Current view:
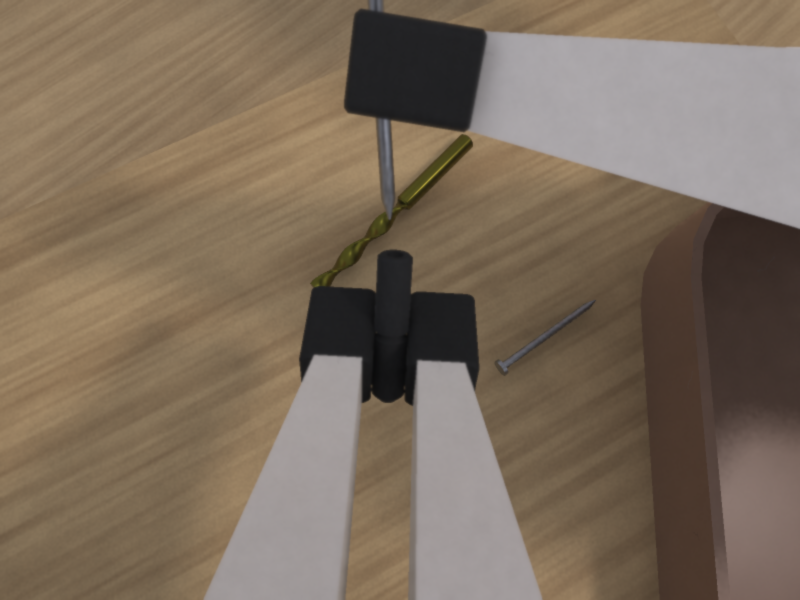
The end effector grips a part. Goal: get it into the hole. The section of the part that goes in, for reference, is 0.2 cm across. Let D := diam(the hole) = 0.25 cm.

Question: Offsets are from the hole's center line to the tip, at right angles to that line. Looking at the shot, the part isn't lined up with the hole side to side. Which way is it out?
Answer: Left
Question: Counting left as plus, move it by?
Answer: -1.1 mm
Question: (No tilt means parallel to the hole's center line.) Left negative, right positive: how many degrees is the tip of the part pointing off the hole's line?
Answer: 6°
